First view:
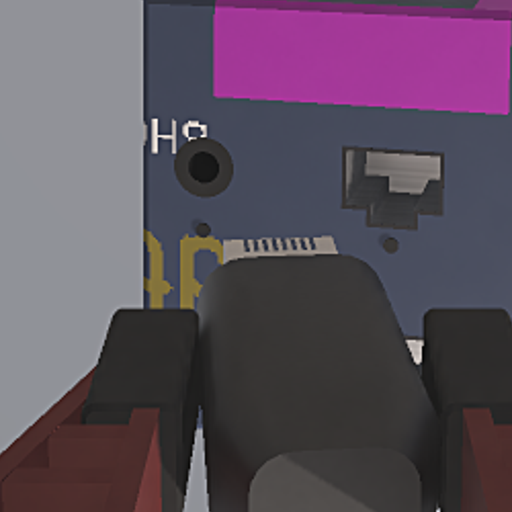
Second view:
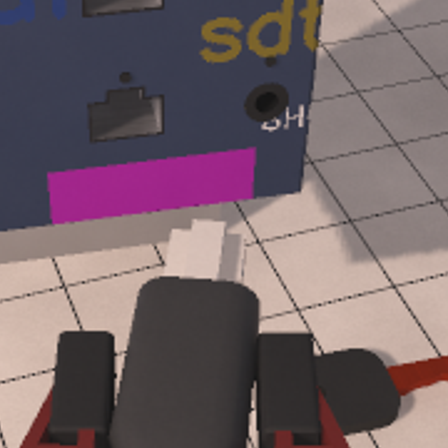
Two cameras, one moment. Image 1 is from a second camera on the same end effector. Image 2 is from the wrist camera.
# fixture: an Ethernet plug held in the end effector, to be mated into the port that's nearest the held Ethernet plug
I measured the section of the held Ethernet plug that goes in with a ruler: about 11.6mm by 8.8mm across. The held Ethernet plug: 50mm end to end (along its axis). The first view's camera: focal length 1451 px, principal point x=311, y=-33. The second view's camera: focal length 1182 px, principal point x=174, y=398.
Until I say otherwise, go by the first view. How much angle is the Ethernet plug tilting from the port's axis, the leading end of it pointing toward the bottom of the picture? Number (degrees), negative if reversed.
-2
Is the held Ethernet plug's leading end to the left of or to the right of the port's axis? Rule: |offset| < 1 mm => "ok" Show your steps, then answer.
Leading end at x=277, y=267, port at x=392, y=180
Gap along the axis ≈ 35.6 mm
Pushed straight in, it lands at x=341, y=179
Its miss has a component of 51.1 px left
Scale that way ≈ 7.56 px/mm
Offset = 51.1 / 7.56 = 6.8 mm
Answer: Left
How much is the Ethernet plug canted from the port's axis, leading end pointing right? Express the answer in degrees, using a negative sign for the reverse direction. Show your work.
Leading end at x=277, y=267
30 mm back along its center line: x=307, y=393
If it were straight, that would be at x=196, y=378
The difference has a component of 106.2 px right
At about 11.17 px/mm, that's 106.2 / 11.17 = 9.5 mm
Its rear end leans asin(9.5 / 30) = 18° that way, so its leading end points left
Answer: -18
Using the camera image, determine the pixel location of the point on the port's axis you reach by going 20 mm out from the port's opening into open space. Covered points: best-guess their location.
x=365, y=226
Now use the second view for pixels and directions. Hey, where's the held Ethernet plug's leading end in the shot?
x=208, y=247
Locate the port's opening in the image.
x=126, y=119
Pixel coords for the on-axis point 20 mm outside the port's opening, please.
x=147, y=190
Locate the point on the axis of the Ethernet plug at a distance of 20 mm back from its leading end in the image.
x=195, y=335
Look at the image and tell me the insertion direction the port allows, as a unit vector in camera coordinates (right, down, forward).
[-0.20, -0.74, 0.64]
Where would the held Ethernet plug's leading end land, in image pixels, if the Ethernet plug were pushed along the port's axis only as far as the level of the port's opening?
x=163, y=113
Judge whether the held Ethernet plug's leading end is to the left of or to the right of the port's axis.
Right
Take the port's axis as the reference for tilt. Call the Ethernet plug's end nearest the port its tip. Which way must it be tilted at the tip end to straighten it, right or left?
left
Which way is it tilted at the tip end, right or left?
right
